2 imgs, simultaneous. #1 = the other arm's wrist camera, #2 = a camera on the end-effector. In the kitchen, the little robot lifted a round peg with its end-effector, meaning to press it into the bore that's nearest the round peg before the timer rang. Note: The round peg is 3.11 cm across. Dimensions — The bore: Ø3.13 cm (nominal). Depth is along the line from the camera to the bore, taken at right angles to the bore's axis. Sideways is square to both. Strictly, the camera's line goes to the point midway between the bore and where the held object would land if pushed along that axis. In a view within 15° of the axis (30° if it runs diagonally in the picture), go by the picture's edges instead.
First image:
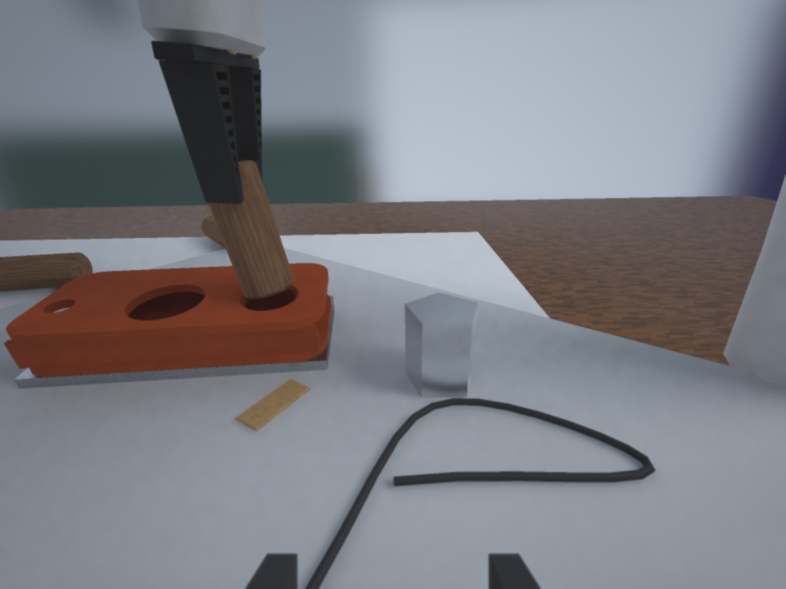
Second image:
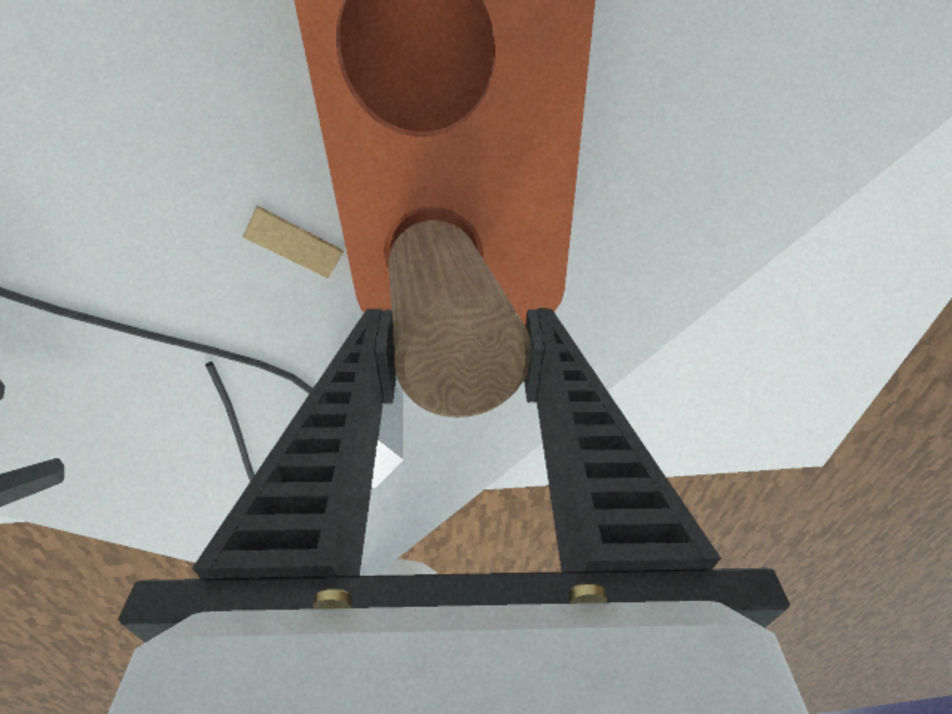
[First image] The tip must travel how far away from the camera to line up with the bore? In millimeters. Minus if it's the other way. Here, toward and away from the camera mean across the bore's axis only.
0
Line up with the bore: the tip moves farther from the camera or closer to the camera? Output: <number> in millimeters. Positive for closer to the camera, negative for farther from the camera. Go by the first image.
0
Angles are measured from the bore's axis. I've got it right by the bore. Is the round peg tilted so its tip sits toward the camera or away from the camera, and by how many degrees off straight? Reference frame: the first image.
Tip toward the camera, 11°
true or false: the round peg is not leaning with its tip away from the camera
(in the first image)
true
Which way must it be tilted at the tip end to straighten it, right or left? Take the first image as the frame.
left
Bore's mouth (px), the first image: (269, 296)
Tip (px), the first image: (270, 289)
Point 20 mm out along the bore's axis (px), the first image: (264, 266)
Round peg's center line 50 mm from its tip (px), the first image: (241, 209)
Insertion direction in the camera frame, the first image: [0.01, 0.87, 0.49]
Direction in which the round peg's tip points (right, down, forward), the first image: [0.21, 0.91, 0.36]
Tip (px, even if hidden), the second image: (433, 263)
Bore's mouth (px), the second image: (433, 254)
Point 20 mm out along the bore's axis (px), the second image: (431, 283)
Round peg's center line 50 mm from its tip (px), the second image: (451, 320)
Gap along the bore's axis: 4 mm
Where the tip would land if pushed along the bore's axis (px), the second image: (433, 257)
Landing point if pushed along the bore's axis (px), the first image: (271, 296)
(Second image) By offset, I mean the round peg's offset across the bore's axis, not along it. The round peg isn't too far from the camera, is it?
Yes, it is.
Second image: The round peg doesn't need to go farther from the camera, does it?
No, it doesn't.
